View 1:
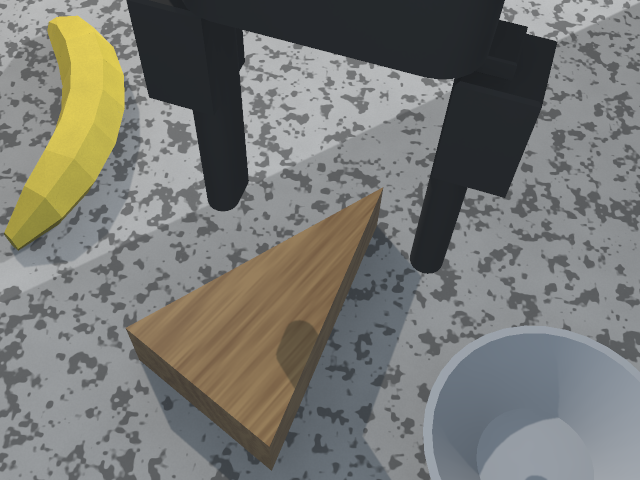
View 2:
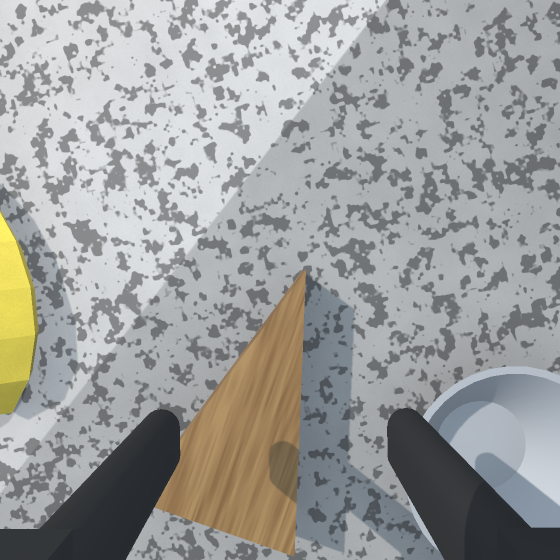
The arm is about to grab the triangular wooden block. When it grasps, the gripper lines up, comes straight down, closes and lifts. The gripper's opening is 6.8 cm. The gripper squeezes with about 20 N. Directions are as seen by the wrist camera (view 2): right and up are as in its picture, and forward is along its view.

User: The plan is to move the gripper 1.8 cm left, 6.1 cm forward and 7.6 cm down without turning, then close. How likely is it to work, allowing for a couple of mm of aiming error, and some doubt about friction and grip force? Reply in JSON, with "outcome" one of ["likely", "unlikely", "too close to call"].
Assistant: {"outcome": "too close to call"}
